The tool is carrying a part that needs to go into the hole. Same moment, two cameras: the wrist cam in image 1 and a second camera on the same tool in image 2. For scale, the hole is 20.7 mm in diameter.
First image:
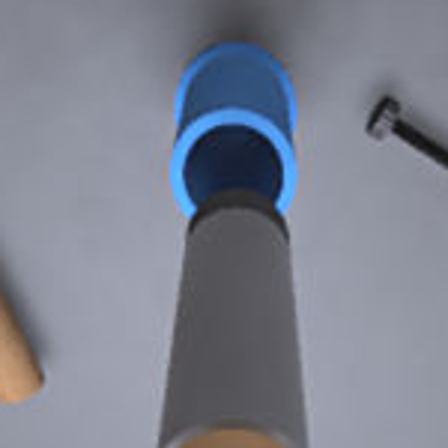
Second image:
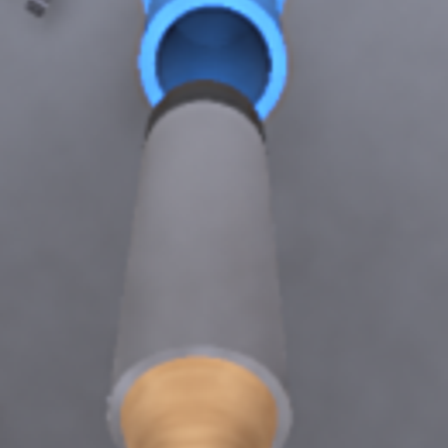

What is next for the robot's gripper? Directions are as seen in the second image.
Move the part 1.1 mm right. Then guide it straight in.
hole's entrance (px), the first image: [233, 177]
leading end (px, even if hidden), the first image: [237, 237]
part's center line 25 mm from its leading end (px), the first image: [236, 306]
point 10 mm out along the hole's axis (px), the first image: [232, 195]
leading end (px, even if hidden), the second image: [205, 136]
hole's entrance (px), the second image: [213, 67]
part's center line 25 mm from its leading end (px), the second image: [203, 215]
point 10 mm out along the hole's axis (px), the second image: [213, 88]
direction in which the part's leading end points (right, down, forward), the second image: [-0.02, -0.66, 0.75]
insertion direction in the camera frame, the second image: [-0.02, -0.66, 0.75]
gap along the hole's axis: 29.3 mm
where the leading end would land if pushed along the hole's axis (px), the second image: [206, 66]
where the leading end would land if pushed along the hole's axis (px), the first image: [239, 177]
